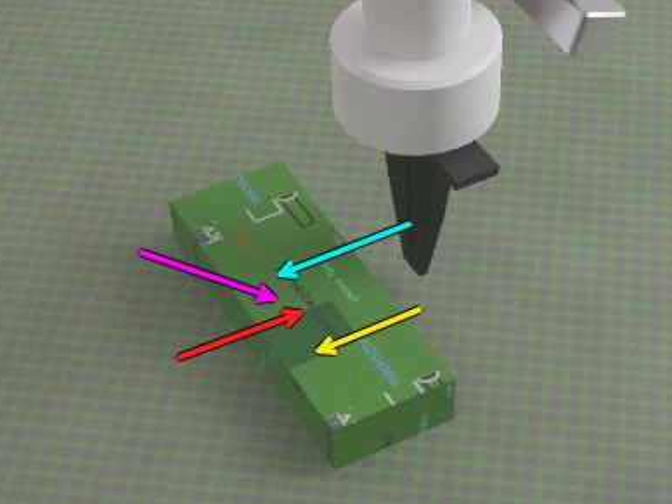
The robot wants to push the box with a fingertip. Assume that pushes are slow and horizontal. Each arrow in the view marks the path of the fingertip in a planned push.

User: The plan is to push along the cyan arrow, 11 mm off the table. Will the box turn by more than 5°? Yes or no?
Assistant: Yes
